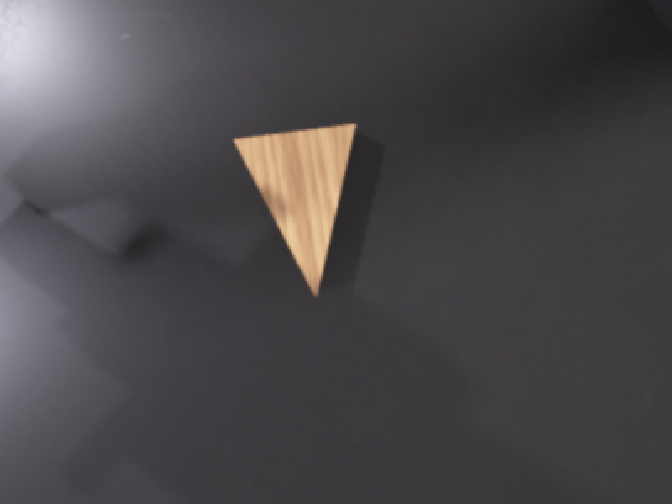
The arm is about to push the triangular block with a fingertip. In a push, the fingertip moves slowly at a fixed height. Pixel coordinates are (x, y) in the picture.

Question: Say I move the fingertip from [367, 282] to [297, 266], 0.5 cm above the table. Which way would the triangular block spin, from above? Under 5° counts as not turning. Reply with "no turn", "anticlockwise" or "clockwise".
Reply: clockwise
